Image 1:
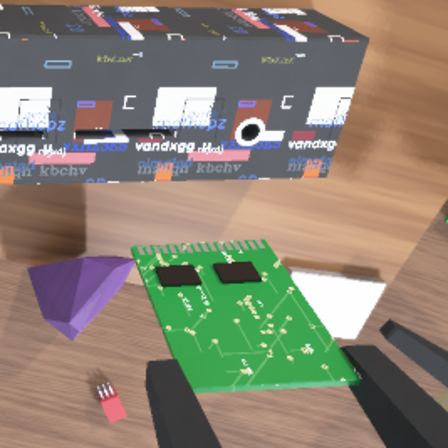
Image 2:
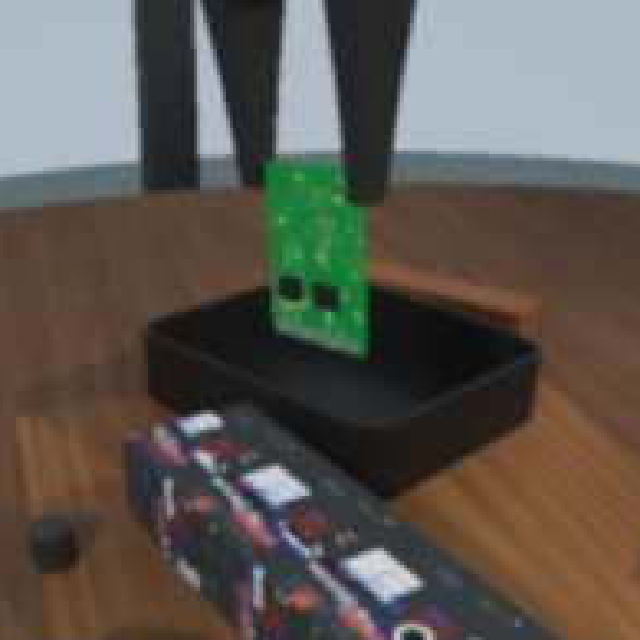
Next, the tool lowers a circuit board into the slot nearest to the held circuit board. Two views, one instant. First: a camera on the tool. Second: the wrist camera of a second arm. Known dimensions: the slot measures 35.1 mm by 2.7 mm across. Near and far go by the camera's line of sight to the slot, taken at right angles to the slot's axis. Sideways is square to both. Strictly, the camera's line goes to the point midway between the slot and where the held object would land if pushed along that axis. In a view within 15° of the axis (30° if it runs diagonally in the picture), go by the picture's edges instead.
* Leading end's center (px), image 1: (197, 244)
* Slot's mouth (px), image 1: (126, 133)
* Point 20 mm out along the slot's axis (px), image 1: (147, 162)
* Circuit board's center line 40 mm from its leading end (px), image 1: (260, 360)
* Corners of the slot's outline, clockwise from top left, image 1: (76, 130), (175, 129), (174, 136), (75, 137)
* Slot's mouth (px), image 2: (316, 551)
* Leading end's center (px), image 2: (318, 342)
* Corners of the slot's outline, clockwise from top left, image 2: (280, 524), (287, 521), (355, 581), (348, 584)
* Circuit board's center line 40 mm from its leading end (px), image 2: (312, 190)
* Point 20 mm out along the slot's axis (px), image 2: (318, 494)
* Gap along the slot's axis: 64.5 mm
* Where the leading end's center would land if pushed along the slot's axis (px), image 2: (311, 544)
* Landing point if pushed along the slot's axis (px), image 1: (115, 131)
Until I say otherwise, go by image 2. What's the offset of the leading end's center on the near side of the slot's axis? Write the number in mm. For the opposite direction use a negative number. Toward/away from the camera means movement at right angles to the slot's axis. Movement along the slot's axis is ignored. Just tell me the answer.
-3.6
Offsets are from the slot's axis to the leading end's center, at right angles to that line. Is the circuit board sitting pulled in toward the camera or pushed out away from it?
Pushed out away from the camera, 3.6 mm.
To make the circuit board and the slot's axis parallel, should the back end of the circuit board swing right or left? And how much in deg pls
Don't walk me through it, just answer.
Right, 4°
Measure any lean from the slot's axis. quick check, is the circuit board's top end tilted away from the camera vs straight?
yes
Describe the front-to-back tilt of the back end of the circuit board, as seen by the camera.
Leaning away from the camera
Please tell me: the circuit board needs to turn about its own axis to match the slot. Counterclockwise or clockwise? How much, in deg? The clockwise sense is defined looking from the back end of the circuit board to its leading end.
Clockwise, 6°
